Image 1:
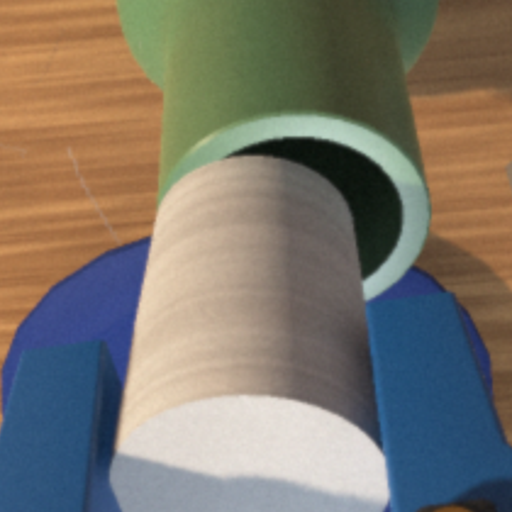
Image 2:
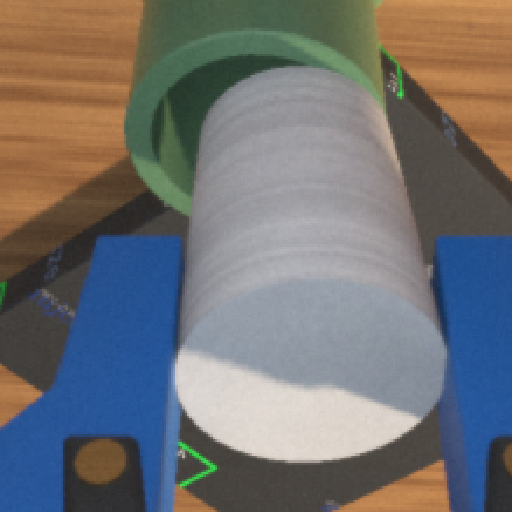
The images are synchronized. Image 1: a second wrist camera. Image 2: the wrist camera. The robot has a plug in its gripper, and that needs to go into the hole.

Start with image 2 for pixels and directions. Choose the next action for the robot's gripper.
Tilt the plug's rear end 2 degrees left, pivoting on its leading end. Shift the plug 5.0 mm left. Then slide it straight in.
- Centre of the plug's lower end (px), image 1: (253, 231)
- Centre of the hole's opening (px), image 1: (293, 223)
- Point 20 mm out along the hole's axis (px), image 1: (302, 342)
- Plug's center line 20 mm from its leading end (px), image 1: (251, 355)
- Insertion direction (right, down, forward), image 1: [0.00, -0.60, 0.80]
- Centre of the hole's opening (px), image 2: (256, 138)
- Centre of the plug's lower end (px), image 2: (295, 143)
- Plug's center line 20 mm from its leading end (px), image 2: (303, 255)
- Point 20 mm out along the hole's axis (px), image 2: (253, 253)
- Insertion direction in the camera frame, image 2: [0.00, -0.60, 0.80]
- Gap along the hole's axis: 0.7 mm
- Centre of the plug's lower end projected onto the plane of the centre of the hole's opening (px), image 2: (295, 140)
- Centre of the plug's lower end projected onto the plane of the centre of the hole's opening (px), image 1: (253, 228)
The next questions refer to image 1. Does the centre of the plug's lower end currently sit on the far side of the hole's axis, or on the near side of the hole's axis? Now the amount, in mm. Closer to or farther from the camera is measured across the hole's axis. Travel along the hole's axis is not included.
0.4 mm to the far side
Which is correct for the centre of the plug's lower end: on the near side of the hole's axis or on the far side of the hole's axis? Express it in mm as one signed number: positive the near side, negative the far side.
-0.4
